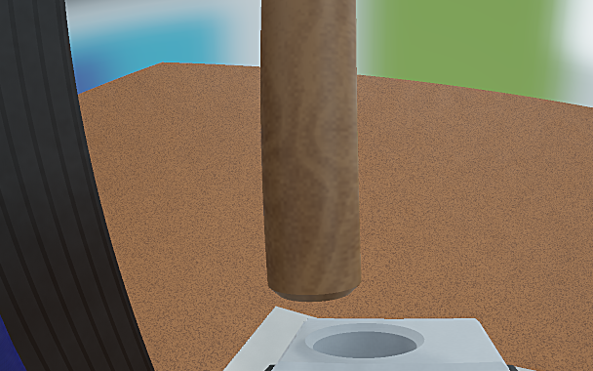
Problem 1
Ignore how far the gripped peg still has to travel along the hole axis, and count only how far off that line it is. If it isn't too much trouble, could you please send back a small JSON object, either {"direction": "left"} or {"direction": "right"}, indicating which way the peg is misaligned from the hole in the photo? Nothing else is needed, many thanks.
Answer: {"direction": "left"}

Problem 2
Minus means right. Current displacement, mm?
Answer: 10 mm

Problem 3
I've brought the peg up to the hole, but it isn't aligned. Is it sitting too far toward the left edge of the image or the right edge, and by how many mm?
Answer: The left edge, 10 mm

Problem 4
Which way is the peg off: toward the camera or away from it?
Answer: Away from the camera, 3 mm.

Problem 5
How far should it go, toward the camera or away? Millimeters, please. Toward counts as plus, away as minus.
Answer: +3 mm

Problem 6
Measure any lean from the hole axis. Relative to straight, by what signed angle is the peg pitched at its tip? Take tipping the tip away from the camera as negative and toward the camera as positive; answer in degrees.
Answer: -3.8°
